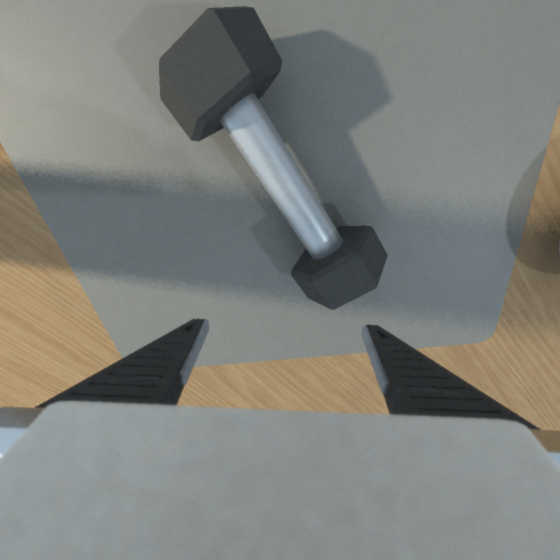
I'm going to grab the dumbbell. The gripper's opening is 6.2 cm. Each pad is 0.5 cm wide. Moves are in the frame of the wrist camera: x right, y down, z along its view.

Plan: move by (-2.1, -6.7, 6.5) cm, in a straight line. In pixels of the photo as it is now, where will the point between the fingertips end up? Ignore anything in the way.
(251, 205)

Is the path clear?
No.

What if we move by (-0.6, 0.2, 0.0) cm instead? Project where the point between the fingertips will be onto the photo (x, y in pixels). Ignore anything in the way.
(270, 331)

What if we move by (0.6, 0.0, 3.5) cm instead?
(294, 315)

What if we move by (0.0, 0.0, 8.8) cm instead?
(282, 305)

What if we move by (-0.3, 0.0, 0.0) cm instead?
(276, 326)

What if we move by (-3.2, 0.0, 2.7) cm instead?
(221, 317)

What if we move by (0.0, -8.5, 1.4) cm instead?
(284, 136)

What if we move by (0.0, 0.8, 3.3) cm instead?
(283, 331)

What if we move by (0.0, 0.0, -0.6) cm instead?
(285, 329)
